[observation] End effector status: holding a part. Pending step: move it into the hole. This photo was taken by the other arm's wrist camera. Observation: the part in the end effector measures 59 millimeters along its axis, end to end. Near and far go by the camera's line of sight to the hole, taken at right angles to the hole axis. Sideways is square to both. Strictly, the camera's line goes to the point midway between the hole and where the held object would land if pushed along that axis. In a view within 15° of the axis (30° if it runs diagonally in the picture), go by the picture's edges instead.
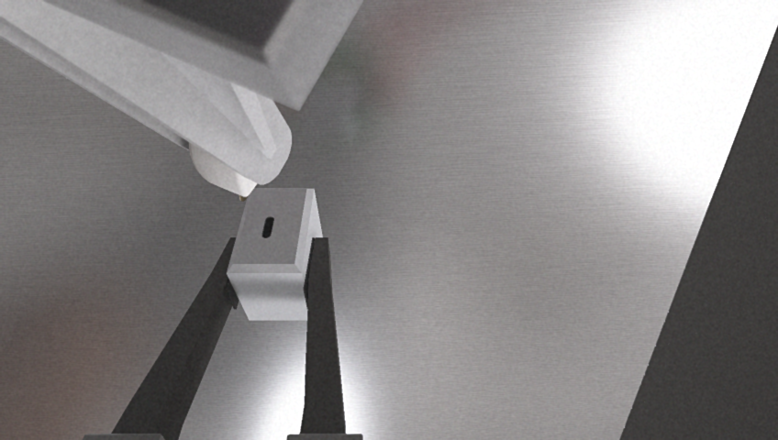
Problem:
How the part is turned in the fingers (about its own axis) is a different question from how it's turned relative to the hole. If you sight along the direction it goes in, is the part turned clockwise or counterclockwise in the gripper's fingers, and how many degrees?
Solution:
Counterclockwise, 7 degrees

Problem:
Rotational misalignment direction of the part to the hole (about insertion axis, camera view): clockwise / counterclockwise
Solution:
clockwise

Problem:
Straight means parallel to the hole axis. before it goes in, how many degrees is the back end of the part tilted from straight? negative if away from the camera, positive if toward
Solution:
+9°

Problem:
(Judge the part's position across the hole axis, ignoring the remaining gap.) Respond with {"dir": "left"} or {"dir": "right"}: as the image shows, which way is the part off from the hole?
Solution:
{"dir": "left"}

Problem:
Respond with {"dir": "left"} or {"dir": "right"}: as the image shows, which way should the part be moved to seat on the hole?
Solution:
{"dir": "right"}

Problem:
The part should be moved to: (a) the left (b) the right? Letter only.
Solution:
b
